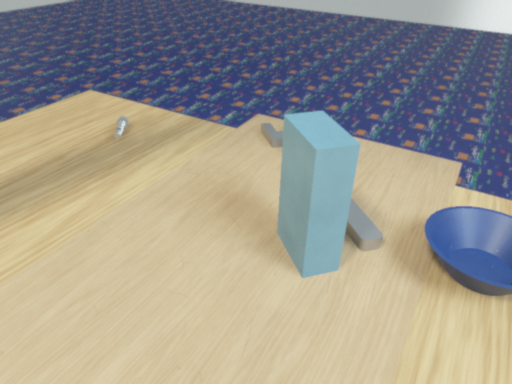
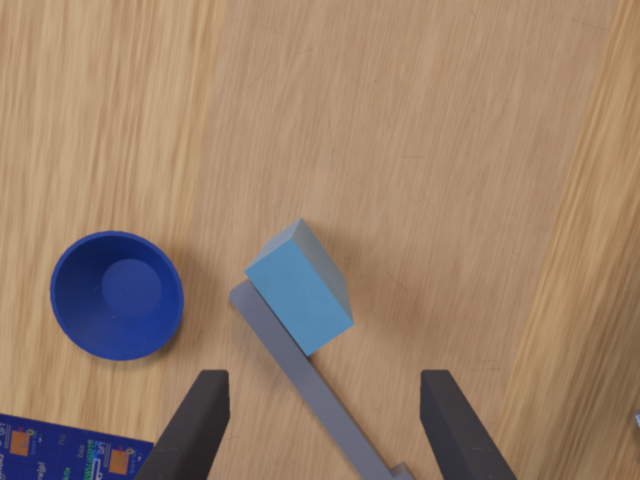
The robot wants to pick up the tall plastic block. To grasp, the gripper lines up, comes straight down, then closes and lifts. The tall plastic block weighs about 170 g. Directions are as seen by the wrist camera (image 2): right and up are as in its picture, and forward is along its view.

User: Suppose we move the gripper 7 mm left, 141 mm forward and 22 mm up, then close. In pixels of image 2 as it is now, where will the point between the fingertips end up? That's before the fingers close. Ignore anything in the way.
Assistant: (309, 271)

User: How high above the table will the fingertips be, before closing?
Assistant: 86 mm

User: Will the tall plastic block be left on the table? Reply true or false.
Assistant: true

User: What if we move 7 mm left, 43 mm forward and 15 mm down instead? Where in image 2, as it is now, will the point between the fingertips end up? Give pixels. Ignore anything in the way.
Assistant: (304, 393)

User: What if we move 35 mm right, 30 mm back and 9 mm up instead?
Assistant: (504, 401)
